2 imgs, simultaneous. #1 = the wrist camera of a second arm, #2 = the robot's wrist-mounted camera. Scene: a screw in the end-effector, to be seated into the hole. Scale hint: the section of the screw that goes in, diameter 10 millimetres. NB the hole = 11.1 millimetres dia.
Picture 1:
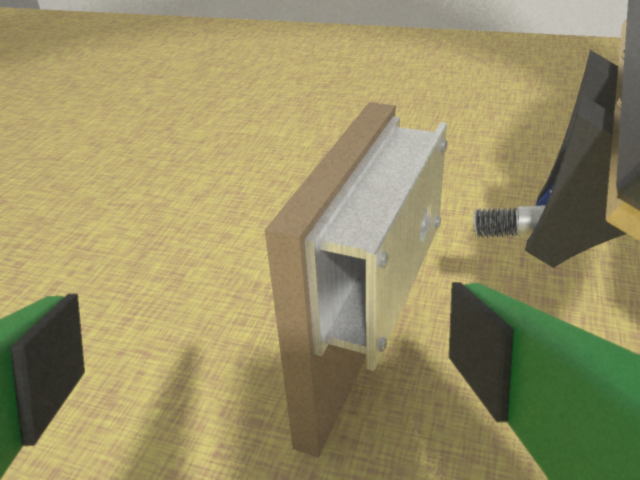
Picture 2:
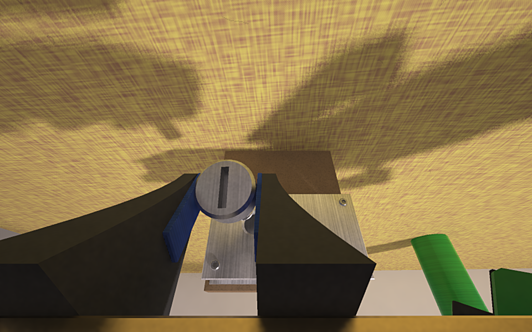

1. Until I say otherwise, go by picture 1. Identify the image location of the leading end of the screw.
(475, 223)
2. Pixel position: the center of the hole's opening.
(425, 222)
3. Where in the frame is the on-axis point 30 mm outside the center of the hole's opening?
(520, 239)
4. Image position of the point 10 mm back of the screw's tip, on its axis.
(507, 222)
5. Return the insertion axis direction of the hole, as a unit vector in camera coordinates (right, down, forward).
[-0.92, -0.19, 0.34]
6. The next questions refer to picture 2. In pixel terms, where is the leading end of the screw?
(243, 209)
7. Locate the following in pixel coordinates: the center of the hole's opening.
(254, 222)
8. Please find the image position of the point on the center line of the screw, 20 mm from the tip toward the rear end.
(232, 197)
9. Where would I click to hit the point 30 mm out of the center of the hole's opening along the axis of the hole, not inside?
(251, 193)
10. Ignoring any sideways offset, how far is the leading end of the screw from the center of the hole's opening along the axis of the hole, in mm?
15 mm
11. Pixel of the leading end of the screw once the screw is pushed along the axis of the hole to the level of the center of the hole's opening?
(245, 222)
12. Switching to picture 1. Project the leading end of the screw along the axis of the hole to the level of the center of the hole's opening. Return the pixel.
(429, 215)
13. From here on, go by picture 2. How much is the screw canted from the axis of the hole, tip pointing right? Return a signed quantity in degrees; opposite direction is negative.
7.1
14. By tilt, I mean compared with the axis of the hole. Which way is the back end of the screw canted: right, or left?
It's canted left.
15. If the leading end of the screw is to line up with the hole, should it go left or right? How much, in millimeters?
4 mm right
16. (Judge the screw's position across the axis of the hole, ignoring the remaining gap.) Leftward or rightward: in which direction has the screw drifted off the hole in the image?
Leftward
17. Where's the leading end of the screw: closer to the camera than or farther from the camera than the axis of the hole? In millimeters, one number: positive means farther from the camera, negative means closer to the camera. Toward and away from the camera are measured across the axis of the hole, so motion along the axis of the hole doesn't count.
1
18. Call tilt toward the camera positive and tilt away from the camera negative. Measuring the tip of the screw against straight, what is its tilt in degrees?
-10.7°
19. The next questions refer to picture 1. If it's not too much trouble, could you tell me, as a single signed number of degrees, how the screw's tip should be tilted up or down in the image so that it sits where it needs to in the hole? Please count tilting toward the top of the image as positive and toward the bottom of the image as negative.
+12.5°
